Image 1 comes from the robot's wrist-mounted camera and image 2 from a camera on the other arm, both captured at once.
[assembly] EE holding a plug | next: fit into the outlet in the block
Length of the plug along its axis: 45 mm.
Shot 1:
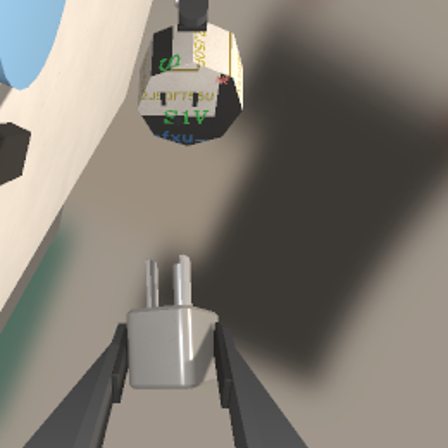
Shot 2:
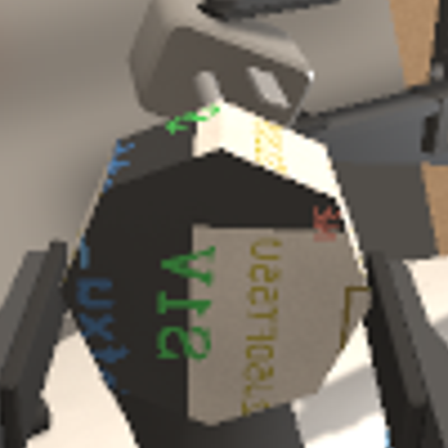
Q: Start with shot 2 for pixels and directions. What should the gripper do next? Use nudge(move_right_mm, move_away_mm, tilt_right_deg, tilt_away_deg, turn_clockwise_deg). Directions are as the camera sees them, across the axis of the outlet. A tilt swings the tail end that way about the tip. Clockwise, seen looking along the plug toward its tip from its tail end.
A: nudge(-4.4, 0.1, 10, 5, 22)
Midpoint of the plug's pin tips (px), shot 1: (173, 261)
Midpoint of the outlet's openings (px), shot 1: (178, 109)
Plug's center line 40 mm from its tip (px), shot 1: (177, 370)
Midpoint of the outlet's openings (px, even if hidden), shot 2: (215, 262)
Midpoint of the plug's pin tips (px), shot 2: (241, 122)
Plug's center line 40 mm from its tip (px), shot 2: (212, 57)
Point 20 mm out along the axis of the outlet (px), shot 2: (217, 211)
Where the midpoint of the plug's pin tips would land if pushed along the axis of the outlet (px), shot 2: (243, 261)
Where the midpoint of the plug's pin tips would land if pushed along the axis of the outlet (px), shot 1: (179, 101)

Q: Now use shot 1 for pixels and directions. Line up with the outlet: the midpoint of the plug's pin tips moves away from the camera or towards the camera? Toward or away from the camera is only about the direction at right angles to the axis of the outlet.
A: Away
